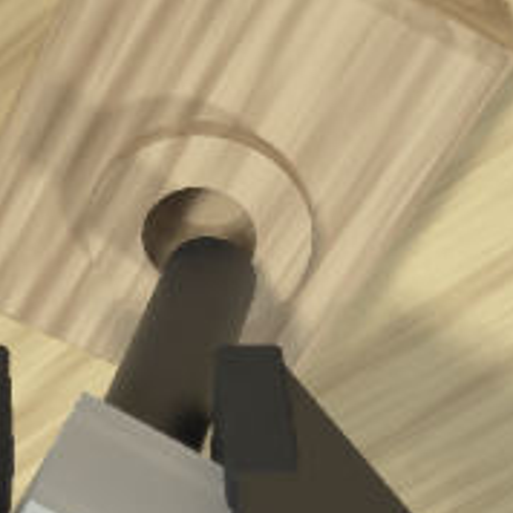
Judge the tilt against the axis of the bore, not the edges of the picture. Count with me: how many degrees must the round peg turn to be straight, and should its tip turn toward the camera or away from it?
4 degrees, toward the camera.

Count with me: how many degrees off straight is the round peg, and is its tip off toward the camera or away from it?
4 degrees, away from the camera.

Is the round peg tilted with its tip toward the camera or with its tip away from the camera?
It's tilted 4° with its tip away from the camera.

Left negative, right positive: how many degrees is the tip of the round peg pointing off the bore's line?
7°

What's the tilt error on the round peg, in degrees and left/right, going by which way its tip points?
7° right

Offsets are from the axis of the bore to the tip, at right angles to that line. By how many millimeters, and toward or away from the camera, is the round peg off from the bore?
3.1 mm away from the camera.

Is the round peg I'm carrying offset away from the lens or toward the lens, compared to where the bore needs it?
It's offset away from the lens.

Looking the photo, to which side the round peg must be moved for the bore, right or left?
Left

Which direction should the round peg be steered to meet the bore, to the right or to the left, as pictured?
It should be steered to the left.

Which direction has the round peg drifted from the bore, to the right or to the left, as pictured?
It has drifted to the right.
